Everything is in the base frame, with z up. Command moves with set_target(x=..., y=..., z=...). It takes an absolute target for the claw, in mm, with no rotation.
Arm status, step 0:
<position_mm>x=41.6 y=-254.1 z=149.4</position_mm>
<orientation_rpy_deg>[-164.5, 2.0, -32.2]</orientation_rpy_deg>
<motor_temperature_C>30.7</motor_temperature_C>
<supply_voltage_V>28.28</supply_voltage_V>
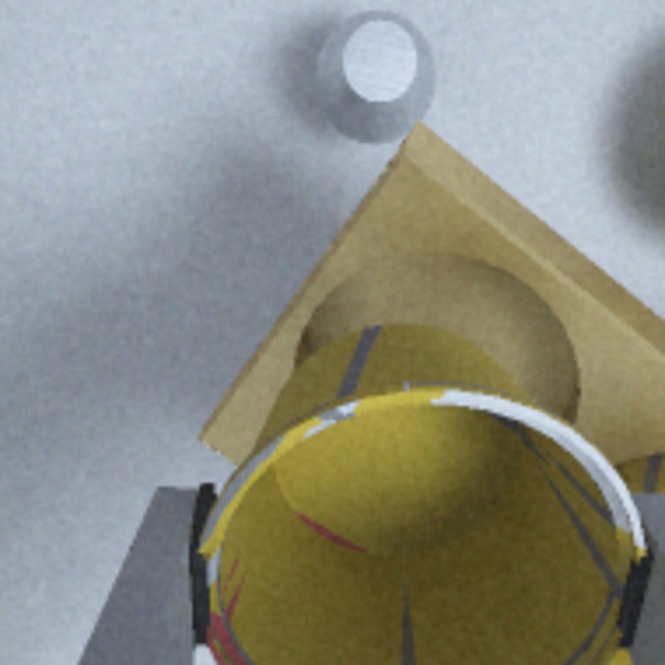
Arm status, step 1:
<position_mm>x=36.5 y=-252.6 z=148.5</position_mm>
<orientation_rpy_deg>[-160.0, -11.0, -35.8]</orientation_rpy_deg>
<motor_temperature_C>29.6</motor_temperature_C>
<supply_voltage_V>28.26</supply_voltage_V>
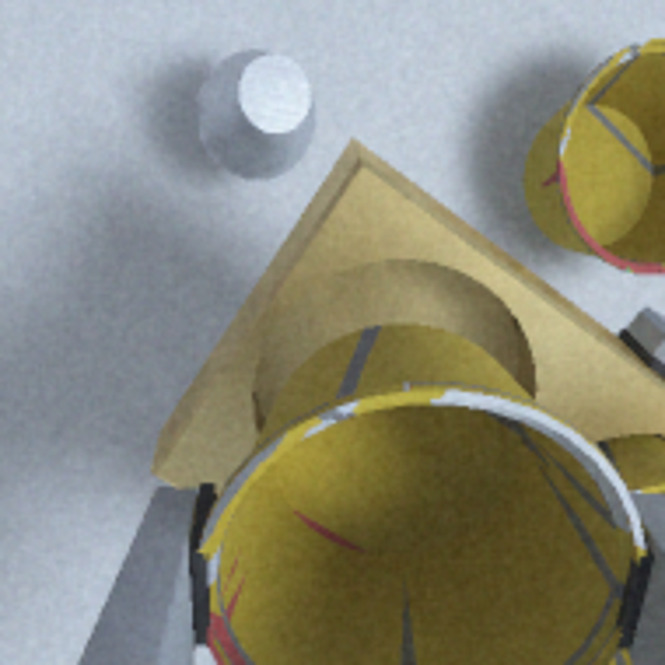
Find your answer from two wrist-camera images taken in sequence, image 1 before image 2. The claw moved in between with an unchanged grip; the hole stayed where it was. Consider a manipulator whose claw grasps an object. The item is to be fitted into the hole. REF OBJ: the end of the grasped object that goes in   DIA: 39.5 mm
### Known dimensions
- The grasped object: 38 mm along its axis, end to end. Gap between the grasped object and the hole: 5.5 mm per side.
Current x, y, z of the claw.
x=36.5 y=-252.6 z=148.5
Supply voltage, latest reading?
28.26 V
